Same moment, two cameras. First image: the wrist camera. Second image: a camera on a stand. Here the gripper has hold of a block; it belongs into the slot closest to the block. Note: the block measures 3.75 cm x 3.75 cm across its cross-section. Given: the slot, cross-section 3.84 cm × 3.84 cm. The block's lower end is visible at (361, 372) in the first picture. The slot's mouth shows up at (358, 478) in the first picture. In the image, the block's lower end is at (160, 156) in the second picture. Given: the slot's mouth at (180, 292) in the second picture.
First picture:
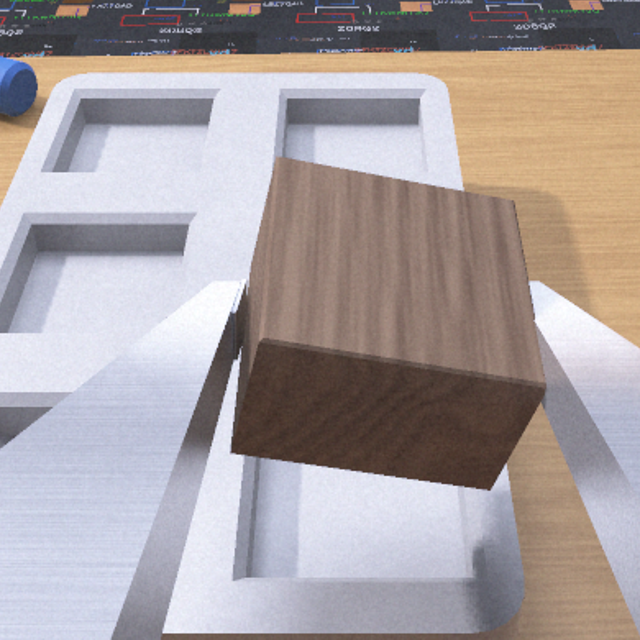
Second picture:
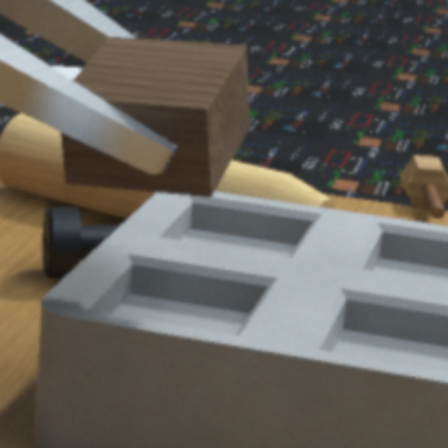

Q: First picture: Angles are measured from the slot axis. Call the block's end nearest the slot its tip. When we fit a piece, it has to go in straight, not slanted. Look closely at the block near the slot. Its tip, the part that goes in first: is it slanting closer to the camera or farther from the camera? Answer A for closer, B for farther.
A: B
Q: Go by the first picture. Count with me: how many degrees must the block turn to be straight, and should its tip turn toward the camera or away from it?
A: 3 degrees, toward the camera.
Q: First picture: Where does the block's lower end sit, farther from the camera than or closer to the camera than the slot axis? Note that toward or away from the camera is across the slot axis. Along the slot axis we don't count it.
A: Closer
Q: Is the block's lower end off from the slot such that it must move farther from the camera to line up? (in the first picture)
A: Yes
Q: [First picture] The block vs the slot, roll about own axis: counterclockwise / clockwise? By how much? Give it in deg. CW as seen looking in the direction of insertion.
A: 0 degrees
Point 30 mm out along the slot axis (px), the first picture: (360, 361)
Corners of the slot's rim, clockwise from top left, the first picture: (259, 399), (455, 399), (474, 570), (244, 570)
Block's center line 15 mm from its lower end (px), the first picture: (385, 305)
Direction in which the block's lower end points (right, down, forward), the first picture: [-0.23, 0.72, 0.65]
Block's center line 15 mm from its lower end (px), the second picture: (156, 103)
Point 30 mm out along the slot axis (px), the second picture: (188, 180)
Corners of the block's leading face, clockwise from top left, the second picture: (115, 118), (247, 129), (210, 197), (67, 184)
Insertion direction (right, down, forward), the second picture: [-0.07, 0.98, 0.18]
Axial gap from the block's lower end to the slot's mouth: 35.3 mm
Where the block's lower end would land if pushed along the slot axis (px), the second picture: (151, 287)
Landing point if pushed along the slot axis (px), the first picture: (359, 513)
